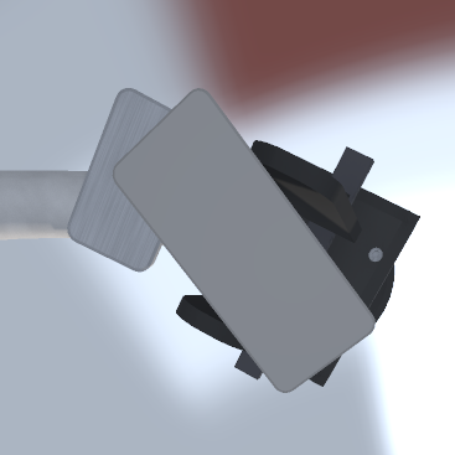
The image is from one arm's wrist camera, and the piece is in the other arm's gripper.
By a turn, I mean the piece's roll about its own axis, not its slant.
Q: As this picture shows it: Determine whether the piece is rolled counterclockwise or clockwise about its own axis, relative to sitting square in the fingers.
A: clockwise
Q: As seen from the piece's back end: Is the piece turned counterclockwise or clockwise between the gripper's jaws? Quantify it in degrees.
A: counterclockwise, 25°
